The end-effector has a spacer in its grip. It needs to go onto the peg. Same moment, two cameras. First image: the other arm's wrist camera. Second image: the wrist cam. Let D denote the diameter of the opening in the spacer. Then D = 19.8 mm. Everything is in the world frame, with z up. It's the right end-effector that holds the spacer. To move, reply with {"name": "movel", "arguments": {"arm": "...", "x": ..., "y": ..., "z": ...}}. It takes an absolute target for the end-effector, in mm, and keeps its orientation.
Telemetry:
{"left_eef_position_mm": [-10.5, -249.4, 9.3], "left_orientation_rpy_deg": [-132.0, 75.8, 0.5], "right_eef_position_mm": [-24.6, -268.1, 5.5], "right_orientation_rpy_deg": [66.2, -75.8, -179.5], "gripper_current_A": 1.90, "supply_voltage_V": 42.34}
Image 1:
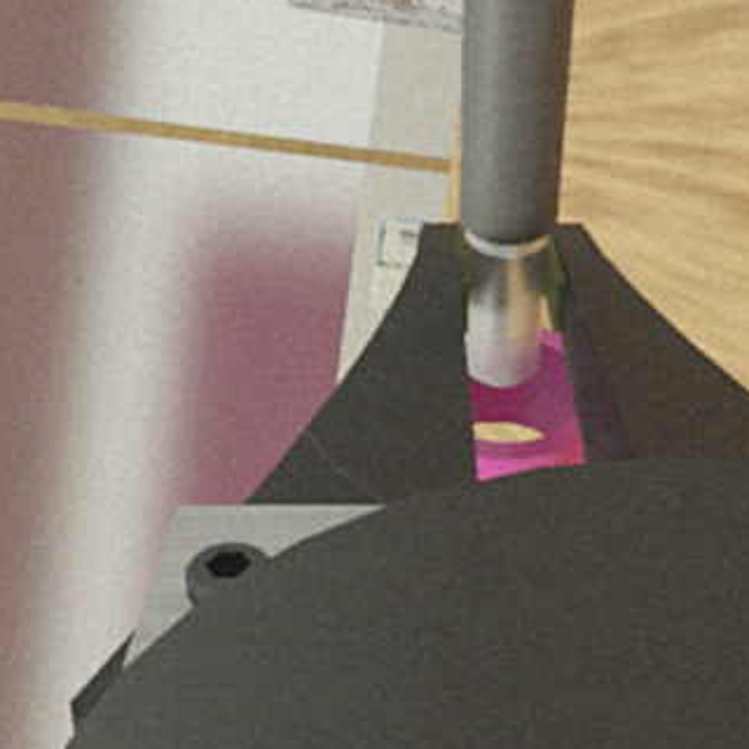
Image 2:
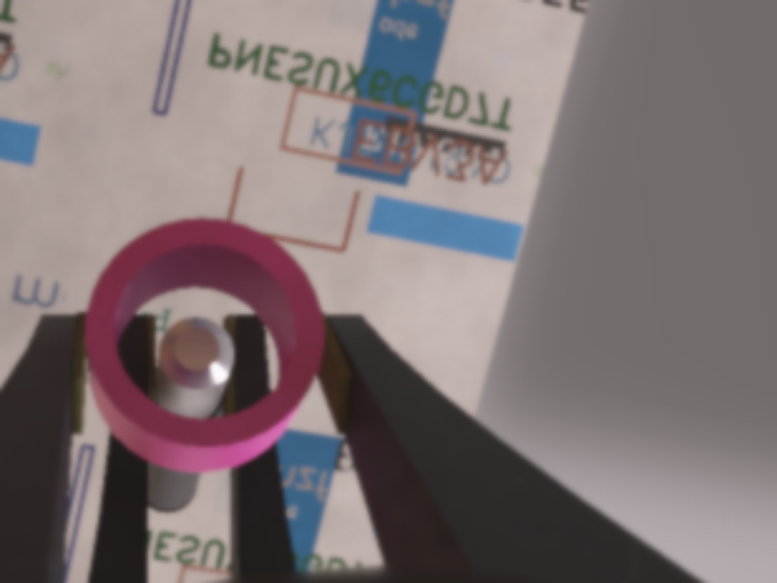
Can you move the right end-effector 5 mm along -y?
{"name": "movel", "arguments": {"arm": "right", "x": -24.6, "y": -273.1, "z": 5.5}}
